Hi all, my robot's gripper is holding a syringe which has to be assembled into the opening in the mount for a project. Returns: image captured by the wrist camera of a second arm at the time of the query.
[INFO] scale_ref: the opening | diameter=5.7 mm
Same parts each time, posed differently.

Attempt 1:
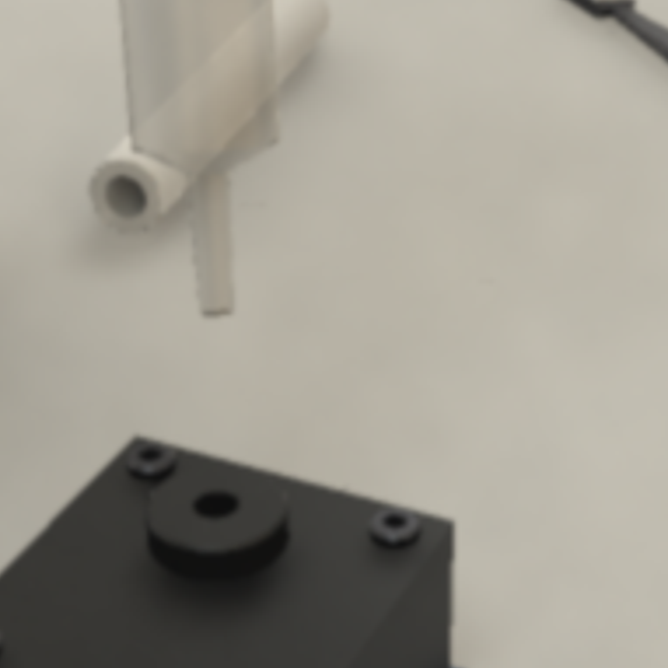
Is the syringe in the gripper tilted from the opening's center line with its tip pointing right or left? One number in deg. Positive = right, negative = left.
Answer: 0
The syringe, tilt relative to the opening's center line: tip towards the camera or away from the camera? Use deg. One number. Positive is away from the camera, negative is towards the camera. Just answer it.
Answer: -21
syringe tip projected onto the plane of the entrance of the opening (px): (228, 488)

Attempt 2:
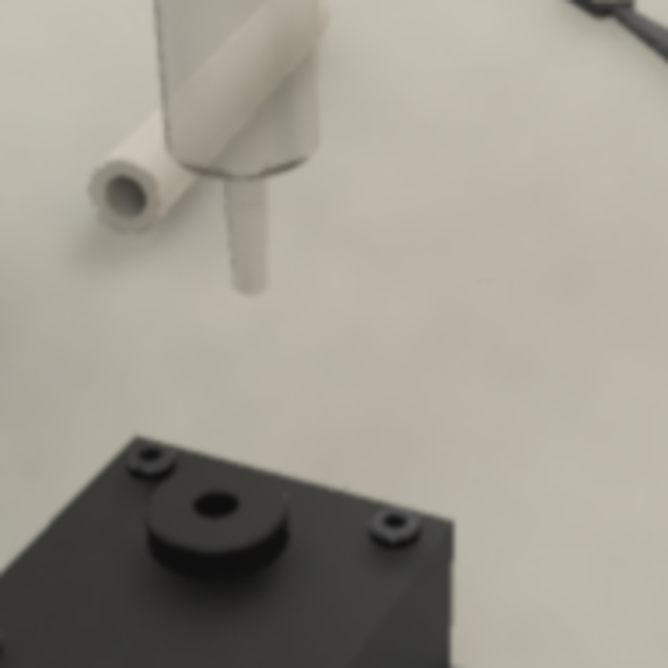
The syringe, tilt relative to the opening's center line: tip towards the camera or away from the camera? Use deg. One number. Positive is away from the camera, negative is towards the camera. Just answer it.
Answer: 4
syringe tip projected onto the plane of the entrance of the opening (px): (260, 482)

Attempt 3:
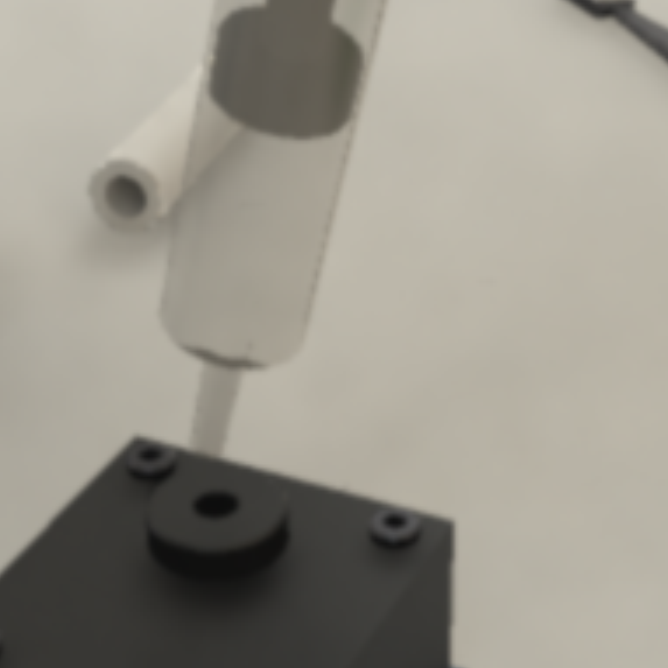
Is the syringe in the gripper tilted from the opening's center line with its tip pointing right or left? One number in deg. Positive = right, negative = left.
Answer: -12
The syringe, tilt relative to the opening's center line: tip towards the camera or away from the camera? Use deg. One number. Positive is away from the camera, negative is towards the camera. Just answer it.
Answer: 7
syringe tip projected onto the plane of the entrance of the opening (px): (210, 500)

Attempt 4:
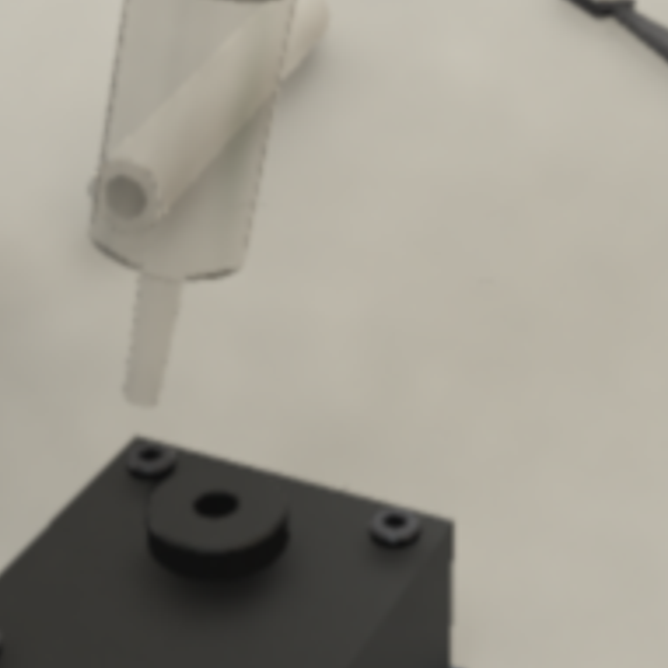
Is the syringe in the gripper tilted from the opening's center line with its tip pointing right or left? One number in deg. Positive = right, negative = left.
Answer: -13
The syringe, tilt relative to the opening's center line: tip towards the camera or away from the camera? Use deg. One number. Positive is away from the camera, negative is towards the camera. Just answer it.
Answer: -4
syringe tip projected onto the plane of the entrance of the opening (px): (155, 550)

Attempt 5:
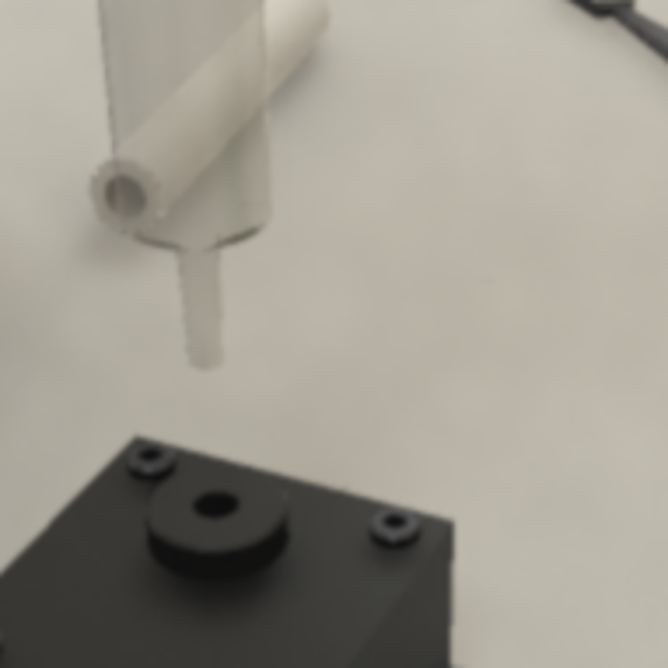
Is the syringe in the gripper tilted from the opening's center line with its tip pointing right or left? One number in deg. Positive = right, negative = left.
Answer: 0
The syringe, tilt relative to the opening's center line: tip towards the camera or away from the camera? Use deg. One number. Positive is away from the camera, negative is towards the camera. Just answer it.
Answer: 0
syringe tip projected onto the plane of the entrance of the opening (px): (216, 504)

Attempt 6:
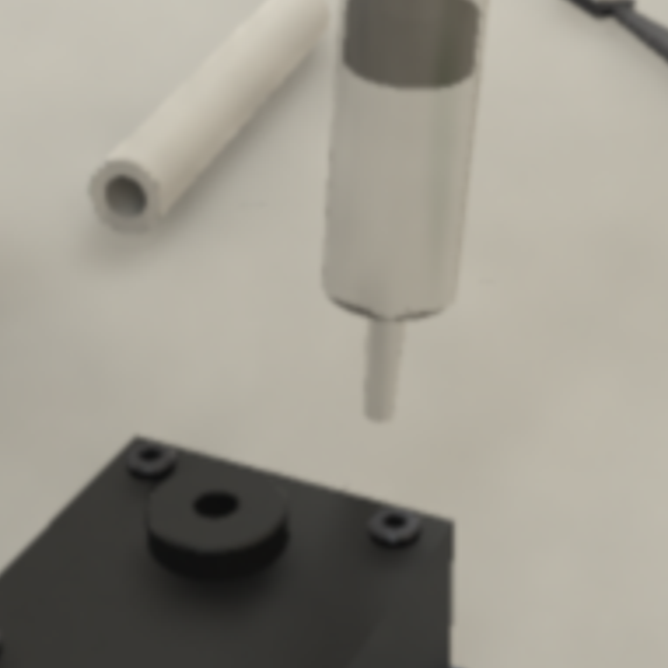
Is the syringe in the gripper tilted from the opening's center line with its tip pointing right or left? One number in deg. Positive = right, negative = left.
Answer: -4
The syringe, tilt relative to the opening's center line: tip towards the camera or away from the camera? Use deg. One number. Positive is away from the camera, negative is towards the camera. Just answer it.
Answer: 0
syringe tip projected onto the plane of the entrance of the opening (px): (378, 415)
